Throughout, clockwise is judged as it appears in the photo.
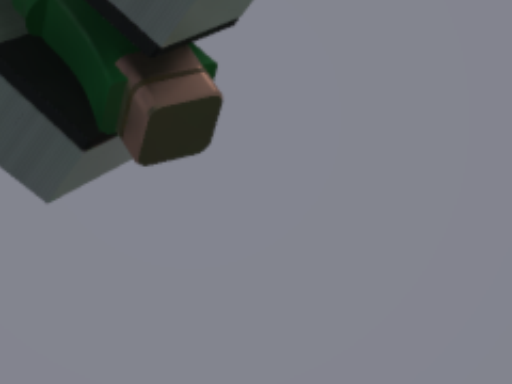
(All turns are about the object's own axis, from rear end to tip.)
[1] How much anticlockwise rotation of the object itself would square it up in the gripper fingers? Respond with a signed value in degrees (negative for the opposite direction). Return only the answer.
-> -26
